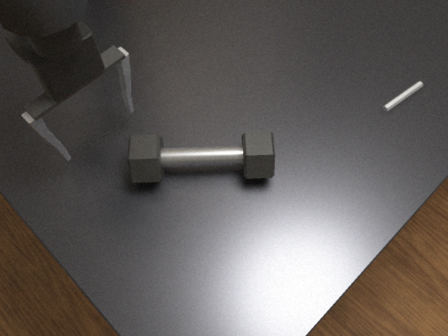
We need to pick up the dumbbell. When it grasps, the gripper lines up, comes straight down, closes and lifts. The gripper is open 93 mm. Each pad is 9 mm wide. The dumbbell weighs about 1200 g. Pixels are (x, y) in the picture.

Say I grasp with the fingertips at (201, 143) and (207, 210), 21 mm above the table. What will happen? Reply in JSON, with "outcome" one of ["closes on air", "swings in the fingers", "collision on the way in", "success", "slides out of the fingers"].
{"outcome": "success"}
